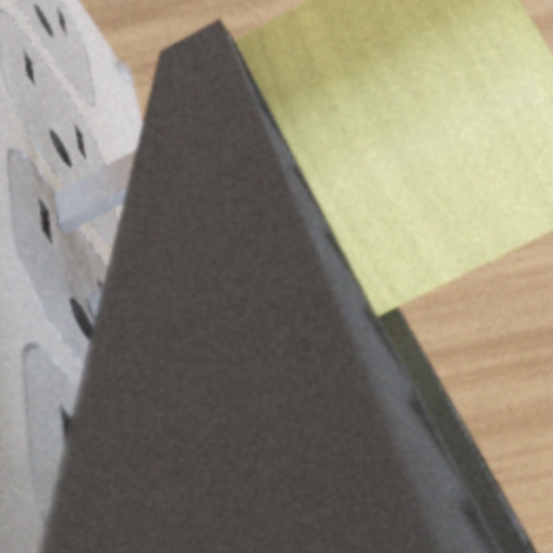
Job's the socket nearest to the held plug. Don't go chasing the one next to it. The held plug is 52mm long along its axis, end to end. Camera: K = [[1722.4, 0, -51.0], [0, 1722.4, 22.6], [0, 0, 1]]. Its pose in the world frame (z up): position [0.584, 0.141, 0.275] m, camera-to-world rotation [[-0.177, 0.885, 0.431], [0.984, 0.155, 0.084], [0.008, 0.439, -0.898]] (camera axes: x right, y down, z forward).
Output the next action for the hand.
It's lined up and straight, so guide it straight in.

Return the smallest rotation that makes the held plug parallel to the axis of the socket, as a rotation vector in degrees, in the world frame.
[0, 0, 0]

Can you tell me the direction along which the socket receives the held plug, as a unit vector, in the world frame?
[0.68, -0.74, 0.00]

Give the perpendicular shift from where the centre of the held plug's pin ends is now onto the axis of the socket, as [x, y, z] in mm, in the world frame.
[0.0, 0.0, -0.2]

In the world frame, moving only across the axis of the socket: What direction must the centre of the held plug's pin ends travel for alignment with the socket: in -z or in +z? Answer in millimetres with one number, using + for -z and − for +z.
0.2

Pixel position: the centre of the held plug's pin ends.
(91, 283)

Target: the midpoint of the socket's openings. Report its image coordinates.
(78, 288)

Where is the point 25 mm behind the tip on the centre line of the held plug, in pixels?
(301, 174)

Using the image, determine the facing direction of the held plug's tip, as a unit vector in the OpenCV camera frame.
[-0.84, 0.48, 0.24]

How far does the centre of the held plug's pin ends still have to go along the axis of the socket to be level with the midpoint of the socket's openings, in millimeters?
1.6 mm

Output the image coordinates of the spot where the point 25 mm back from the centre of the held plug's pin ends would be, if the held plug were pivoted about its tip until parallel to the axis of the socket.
(301, 173)

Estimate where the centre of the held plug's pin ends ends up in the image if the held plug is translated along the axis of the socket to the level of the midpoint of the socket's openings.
(79, 289)
